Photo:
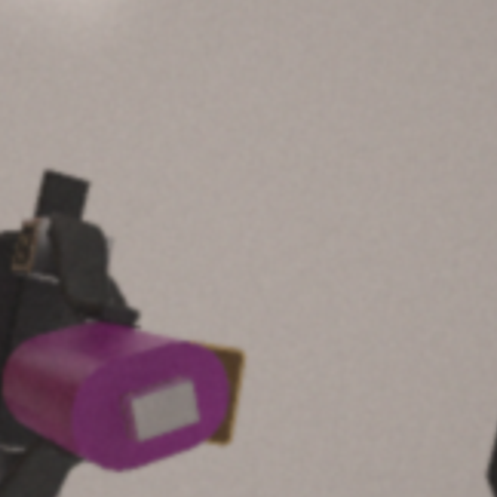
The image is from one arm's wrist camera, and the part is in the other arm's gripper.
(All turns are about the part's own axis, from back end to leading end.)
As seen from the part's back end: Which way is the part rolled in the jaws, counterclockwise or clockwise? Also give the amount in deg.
clockwise, 26°

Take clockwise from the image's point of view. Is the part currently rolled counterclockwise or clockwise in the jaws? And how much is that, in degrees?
counterclockwise, 26°

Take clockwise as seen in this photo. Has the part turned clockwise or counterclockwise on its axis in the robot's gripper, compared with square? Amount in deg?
counterclockwise, 26°
